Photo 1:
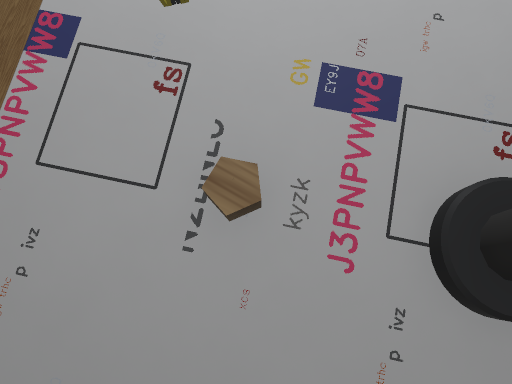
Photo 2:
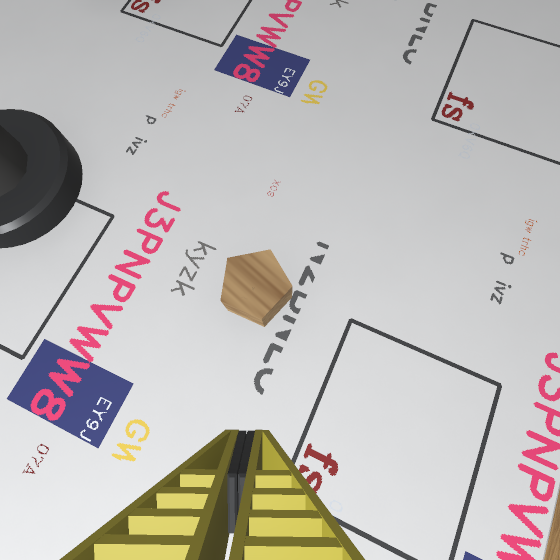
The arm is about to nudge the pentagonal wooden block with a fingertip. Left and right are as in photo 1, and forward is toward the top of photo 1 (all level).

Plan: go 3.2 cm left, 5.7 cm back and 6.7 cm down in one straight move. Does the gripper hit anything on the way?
No
